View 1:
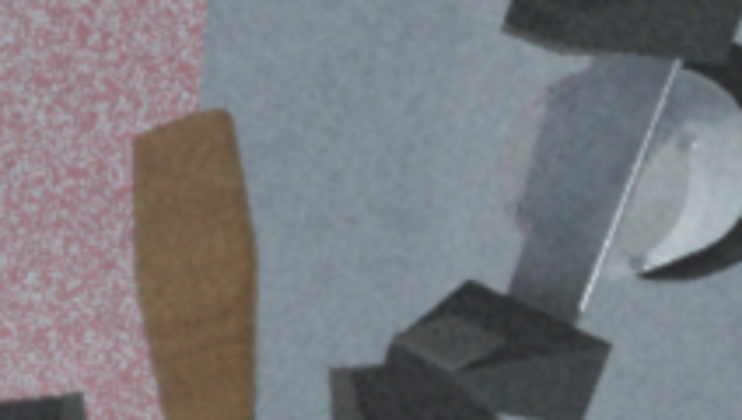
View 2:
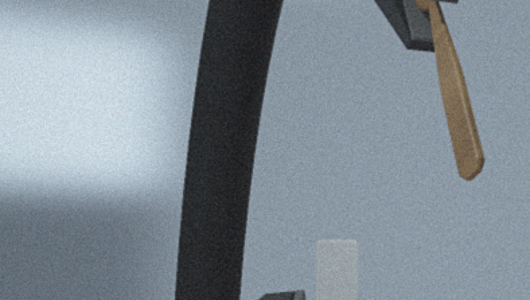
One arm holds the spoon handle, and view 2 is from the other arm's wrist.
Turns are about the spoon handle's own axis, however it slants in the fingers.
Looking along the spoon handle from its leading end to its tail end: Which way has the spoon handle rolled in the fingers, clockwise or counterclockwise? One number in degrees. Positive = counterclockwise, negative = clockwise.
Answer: -14
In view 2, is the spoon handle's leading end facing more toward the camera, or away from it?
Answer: Toward
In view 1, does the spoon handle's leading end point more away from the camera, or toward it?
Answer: Away
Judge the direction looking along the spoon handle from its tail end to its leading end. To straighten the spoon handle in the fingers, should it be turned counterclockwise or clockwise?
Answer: Clockwise
